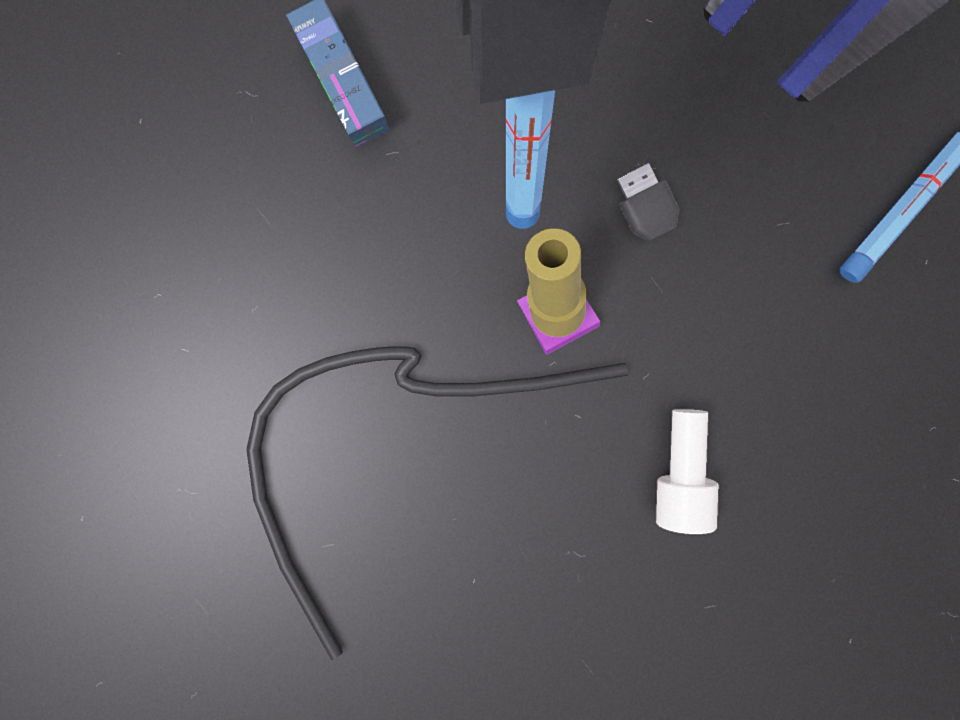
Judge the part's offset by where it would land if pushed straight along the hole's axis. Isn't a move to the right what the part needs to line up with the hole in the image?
Yes

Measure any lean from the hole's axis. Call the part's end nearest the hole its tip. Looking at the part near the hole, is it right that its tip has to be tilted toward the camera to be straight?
Yes

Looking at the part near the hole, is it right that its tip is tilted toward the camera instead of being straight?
No

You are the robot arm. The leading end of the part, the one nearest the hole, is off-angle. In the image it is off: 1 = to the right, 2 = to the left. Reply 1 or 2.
2

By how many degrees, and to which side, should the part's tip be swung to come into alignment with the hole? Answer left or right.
5.5 degrees, right
